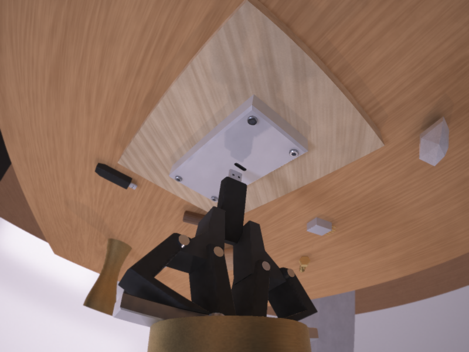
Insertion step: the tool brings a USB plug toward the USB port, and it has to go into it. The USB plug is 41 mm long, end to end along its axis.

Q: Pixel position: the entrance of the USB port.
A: [240, 166]

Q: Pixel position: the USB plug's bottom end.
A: [235, 171]

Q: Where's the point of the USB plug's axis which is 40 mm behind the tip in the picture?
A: [227, 239]

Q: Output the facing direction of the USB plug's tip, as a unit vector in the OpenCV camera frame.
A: [0.11, -0.84, 0.53]

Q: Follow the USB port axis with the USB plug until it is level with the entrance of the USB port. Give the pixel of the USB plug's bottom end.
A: [236, 164]

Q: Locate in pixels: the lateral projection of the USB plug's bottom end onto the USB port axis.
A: [239, 174]

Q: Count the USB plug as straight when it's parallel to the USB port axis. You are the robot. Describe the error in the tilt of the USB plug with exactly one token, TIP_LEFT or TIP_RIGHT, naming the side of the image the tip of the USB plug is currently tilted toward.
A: TIP_LEFT

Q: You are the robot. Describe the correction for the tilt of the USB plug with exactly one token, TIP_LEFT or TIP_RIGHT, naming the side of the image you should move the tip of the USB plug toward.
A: TIP_RIGHT

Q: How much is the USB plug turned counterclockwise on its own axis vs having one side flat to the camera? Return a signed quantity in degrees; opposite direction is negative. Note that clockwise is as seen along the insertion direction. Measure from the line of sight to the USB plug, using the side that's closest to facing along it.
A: -28

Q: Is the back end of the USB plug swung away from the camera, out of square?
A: Yes

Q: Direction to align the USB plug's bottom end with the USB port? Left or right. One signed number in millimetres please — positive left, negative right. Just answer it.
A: -2.2

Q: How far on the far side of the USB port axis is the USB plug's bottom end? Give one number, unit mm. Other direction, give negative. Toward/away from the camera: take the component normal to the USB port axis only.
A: -1.6

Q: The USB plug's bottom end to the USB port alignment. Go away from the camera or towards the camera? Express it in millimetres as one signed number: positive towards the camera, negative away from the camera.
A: -1.6
